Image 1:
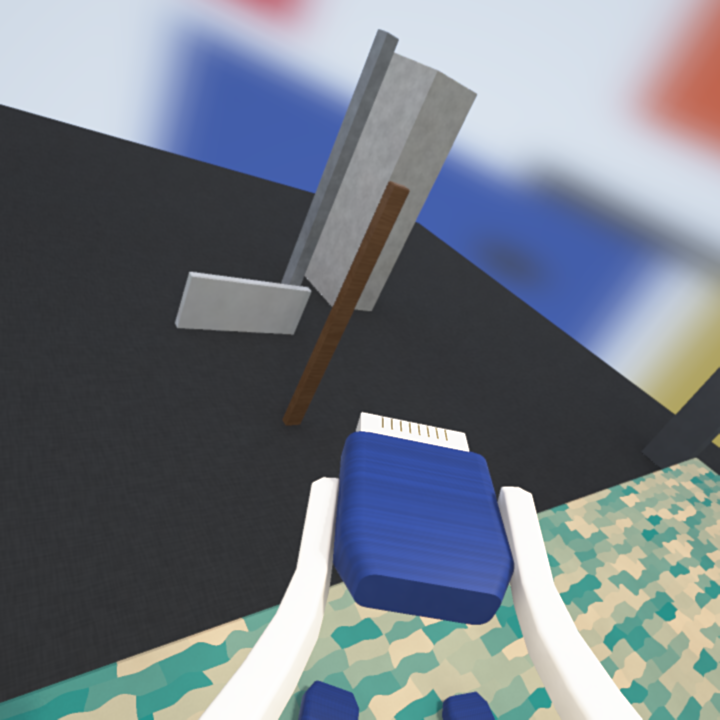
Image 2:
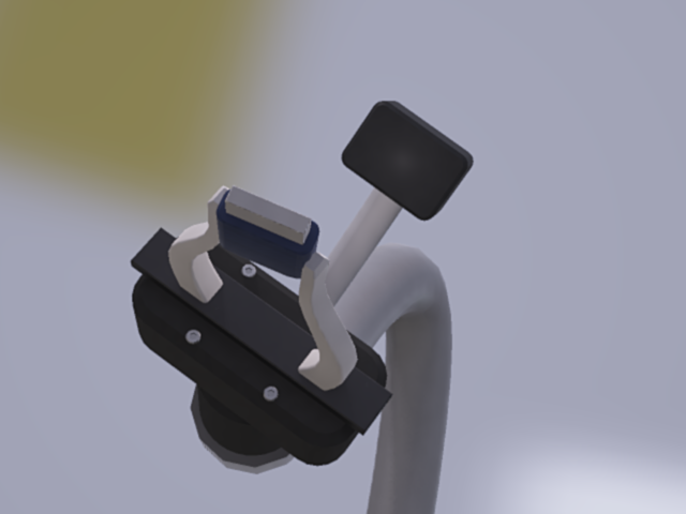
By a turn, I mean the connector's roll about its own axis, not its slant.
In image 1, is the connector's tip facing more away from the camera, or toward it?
Away
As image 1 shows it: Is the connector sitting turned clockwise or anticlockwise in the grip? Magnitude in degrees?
Clockwise, 13°
